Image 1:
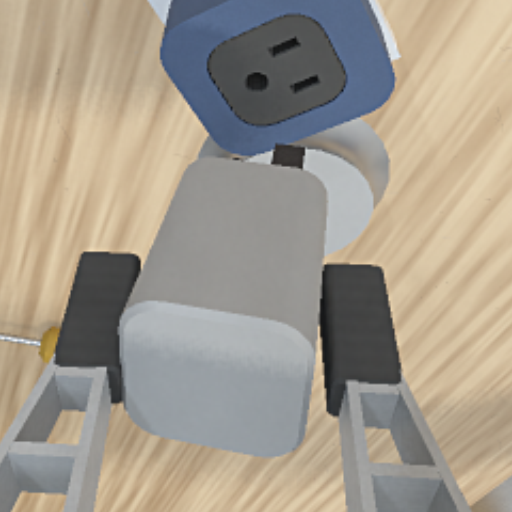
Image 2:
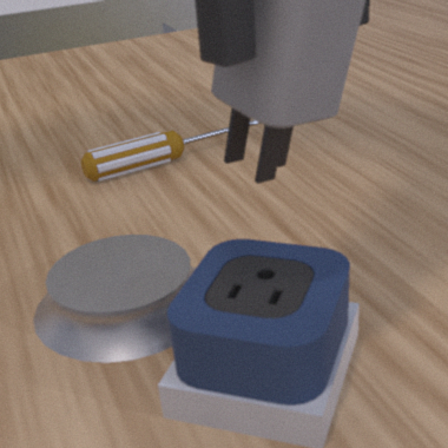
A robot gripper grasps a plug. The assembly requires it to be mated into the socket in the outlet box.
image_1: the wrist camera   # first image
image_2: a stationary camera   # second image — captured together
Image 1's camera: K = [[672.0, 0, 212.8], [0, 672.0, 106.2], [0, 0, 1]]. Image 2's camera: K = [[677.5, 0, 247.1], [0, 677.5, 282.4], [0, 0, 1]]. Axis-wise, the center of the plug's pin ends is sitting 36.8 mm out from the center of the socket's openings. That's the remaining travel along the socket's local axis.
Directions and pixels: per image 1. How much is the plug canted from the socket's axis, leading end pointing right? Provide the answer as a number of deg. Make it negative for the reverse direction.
7.5
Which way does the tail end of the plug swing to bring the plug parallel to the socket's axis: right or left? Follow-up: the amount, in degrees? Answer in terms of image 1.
Right, 7.5 degrees
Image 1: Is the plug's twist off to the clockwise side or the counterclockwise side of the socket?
clockwise
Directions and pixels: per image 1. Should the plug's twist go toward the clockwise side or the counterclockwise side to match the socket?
counterclockwise
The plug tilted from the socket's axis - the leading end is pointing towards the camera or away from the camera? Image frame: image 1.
Away
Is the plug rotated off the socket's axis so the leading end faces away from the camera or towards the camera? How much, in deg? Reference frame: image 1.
Away, 9.9 degrees
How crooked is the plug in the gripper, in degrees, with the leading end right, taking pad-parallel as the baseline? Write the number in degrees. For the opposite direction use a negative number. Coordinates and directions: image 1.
8.3
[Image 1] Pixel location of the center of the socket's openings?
[276, 73]
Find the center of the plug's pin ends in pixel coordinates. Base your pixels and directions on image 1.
[264, 169]
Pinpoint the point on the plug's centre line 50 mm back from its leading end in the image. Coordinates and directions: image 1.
[221, 345]
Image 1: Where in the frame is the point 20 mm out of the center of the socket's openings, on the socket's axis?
[278, 121]
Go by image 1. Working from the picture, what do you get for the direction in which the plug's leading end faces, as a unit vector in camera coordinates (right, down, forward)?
[0.19, -0.45, 0.87]
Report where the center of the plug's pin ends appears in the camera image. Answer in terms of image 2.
[262, 168]
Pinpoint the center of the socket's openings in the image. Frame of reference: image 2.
[260, 284]
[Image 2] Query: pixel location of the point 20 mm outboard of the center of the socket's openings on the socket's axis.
[256, 226]
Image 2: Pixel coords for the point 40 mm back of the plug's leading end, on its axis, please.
[290, 18]
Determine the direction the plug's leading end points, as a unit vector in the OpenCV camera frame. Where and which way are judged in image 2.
[-0.16, 0.81, 0.56]
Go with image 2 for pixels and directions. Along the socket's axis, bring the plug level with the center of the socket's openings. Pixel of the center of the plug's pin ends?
[267, 279]
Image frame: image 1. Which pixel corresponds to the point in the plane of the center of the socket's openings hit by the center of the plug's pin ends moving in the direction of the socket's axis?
[263, 74]
